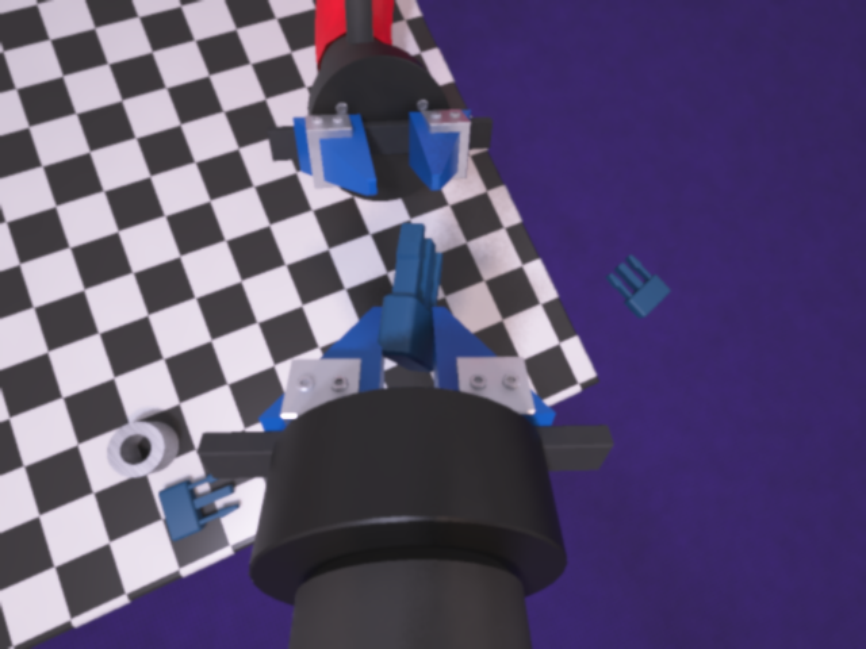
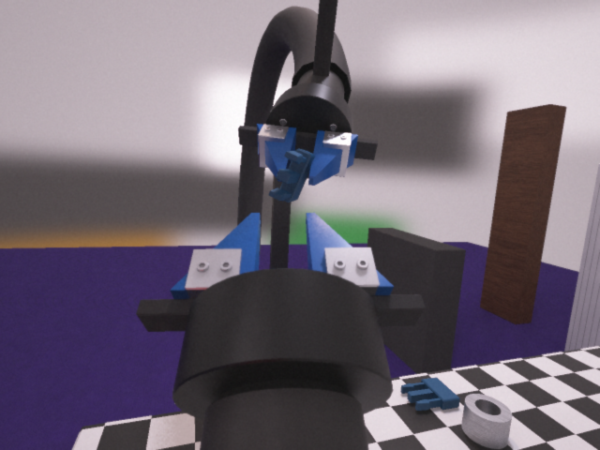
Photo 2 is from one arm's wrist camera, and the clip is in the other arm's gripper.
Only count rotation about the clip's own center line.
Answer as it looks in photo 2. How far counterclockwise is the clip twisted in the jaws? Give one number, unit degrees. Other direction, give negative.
-17

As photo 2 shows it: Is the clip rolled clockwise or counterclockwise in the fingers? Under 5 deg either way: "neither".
clockwise

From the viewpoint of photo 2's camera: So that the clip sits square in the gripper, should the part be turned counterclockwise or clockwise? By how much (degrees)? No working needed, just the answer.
counterclockwise, 17 deg

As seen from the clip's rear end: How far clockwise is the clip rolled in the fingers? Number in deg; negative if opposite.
-17
